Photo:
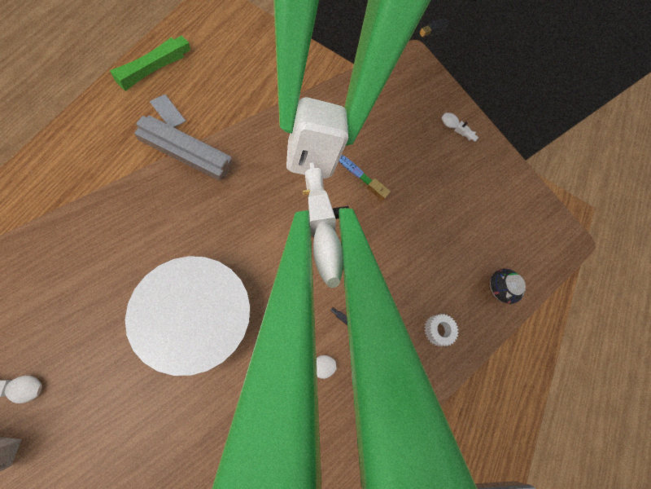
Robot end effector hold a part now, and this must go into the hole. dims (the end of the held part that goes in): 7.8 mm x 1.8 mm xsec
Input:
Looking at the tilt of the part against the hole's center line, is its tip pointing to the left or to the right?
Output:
left
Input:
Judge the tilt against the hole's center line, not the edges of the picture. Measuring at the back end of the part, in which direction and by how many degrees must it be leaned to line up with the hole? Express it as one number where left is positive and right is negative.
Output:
+9°
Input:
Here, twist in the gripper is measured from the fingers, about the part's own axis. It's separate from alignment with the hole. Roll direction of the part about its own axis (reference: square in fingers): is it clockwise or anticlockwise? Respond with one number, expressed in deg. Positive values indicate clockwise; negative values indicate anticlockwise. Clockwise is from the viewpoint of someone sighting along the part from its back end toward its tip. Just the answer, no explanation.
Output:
0
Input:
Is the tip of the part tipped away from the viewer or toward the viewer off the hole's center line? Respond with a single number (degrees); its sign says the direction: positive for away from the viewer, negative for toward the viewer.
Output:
-2
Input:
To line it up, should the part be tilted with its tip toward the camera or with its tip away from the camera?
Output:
Tilt it 2° with its tip away from the camera.
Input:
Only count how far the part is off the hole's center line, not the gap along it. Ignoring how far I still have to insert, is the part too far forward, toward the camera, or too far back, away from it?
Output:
It's too far back.
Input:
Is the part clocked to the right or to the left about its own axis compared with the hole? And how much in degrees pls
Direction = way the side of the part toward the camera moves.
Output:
18 deg left
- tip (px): (312, 169)
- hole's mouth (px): (303, 158)
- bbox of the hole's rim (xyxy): [298, 149, 308, 166]
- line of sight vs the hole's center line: 43 deg
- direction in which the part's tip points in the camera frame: [-0.16, -0.85, 0.50]
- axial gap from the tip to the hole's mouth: 3 mm
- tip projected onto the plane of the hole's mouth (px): (312, 163)
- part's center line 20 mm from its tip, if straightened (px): (311, 209)
